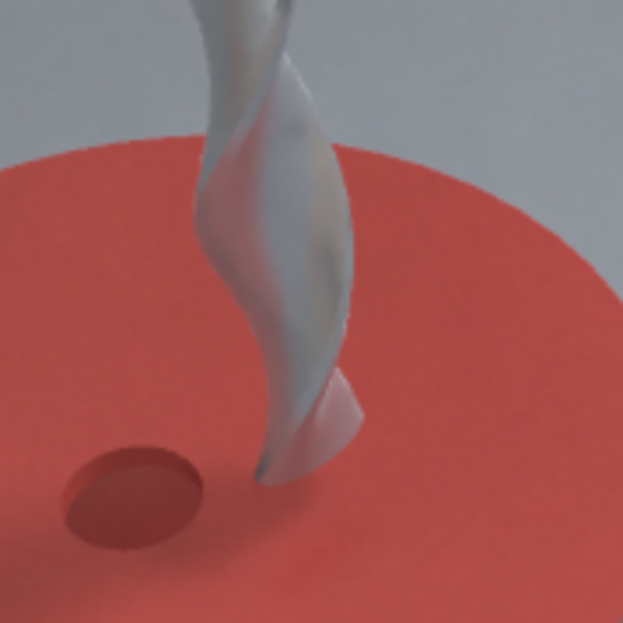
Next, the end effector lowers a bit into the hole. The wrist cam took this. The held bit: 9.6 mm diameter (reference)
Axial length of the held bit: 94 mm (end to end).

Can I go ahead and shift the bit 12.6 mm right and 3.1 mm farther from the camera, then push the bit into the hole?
No. That move goes the wrong way. Tilt the bit's tail end 3 deg right, pivoting on its lower end. Move the bit 12.6 mm left and 3.1 mm farther from the camera. Then slide it straight in.
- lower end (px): (309, 444)
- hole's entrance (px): (132, 496)
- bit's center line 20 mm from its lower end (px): (270, 211)
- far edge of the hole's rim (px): (128, 447)
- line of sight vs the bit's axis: 45 deg
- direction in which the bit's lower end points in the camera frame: [0.06, 0.72, 0.69]
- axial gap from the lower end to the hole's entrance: 5.8 mm
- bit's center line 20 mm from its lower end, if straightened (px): (290, 211)
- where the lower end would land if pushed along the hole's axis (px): (313, 502)
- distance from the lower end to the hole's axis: 13.0 mm
